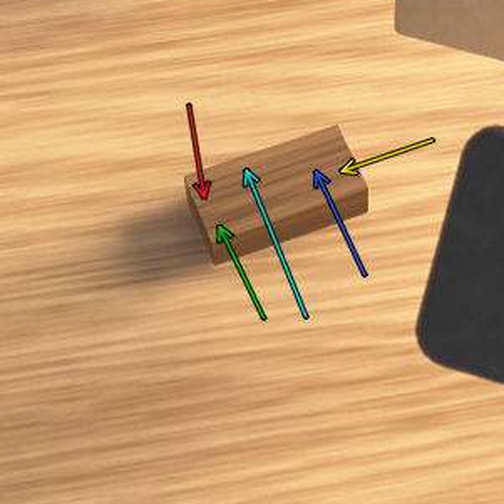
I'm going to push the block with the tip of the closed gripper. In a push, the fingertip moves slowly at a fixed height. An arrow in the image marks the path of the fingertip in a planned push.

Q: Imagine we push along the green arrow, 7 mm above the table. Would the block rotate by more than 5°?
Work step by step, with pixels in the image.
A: The push goes from [263, 318] to [219, 226].
In the image, it goes mostly up.
The center of mass is at [276, 194].
The push's line passes left of the center of mass.
Pushing up, left of the center of mass, turns it clockwise.
Answer: Yes.
